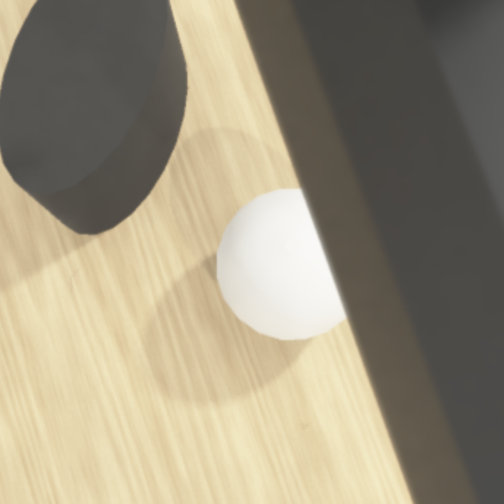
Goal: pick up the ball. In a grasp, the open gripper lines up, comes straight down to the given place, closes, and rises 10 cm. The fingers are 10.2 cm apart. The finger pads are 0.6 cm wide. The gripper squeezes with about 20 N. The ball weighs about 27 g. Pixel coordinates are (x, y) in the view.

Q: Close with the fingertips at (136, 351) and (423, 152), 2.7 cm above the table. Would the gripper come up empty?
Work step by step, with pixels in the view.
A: Way in: clear.
The fingers overlap it by 1.8 cm from their tips.
Width at the pads: 4.2 cm
Once gripped, the pads press on it about 10° from head-on.
Weight: about 27 g
Center of mass: (291, 265), 0.4 cm horizontally from the middle of where it's gripped
The pads can hold that.
Answer: No
